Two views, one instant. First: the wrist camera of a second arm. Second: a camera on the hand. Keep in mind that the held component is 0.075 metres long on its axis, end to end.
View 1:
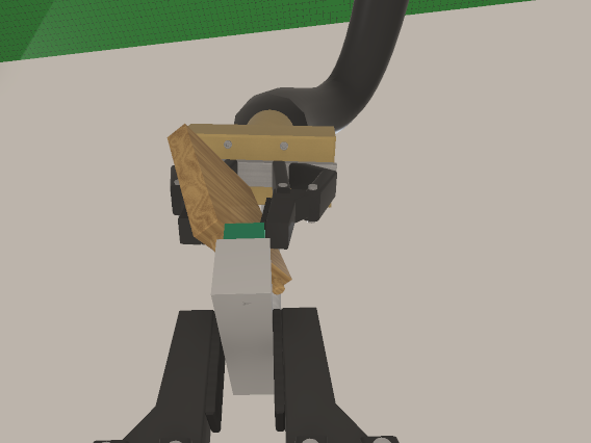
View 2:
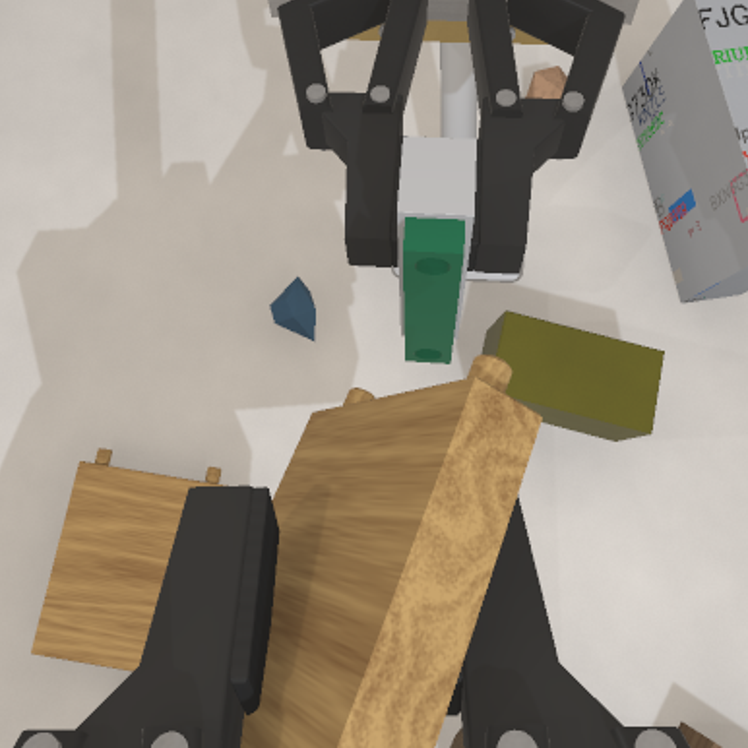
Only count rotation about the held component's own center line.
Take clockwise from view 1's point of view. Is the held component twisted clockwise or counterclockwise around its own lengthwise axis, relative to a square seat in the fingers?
counterclockwise

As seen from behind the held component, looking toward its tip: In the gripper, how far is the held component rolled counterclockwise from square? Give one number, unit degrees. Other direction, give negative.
-31

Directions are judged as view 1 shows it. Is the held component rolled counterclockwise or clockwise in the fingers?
counterclockwise

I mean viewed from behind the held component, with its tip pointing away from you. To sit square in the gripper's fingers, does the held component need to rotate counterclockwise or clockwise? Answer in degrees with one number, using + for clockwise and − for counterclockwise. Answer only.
-31
